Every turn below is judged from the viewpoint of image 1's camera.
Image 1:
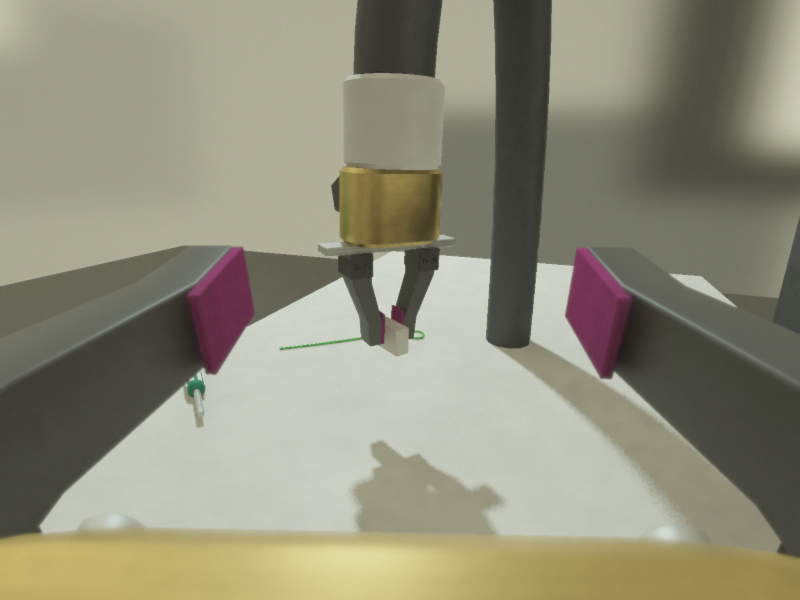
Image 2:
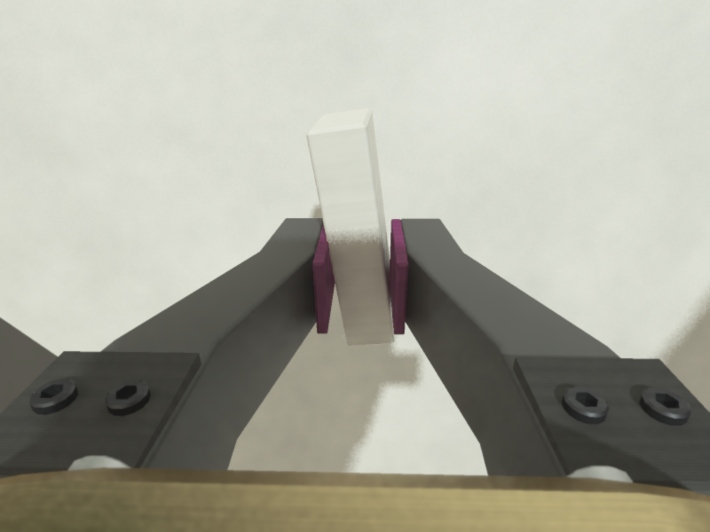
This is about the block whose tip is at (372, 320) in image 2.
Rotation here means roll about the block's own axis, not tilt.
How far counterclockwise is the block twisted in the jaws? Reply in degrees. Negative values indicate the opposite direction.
3
